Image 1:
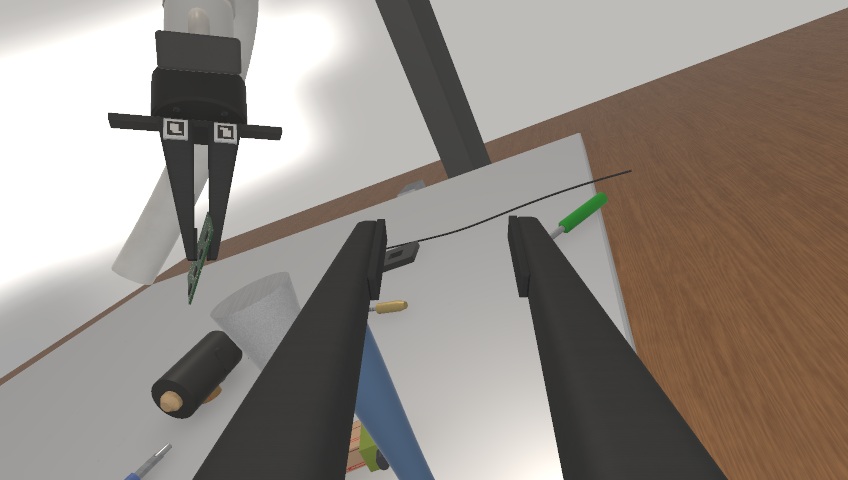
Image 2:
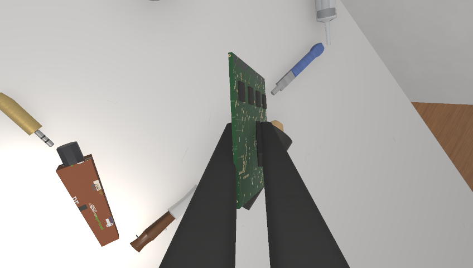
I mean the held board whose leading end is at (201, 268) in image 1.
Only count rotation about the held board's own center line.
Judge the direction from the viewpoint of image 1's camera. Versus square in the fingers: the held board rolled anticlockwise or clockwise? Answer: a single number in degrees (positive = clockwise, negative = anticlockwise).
15.4
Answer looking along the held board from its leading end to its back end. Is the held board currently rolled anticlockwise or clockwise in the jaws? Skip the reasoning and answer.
Clockwise
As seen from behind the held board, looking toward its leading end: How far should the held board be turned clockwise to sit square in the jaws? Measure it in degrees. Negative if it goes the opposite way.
15.4
